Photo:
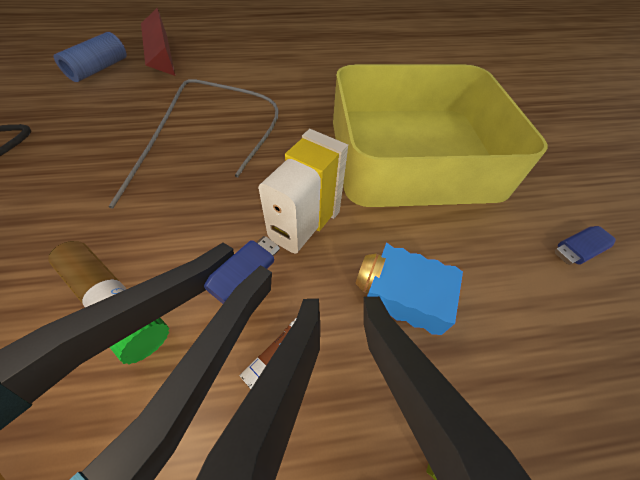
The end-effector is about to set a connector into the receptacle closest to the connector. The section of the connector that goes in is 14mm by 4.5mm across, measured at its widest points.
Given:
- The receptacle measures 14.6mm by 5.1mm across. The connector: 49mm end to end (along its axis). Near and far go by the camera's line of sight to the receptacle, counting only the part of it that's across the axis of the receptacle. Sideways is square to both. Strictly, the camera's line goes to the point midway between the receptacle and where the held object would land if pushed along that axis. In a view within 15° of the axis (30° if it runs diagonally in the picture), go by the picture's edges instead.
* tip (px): (271, 242)
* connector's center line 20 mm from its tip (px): (250, 262)
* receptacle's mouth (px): (280, 231)
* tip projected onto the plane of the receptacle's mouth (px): (281, 231)
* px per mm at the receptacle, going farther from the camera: 0.7
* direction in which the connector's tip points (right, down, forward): [0.56, -0.60, 0.57]
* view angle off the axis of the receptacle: 64°
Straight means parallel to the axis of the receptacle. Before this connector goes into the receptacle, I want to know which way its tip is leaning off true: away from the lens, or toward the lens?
Away from the lens
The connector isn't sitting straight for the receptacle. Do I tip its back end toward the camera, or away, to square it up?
Away
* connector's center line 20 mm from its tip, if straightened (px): (251, 264)
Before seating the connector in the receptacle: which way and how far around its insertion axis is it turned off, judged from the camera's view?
clockwise 9°
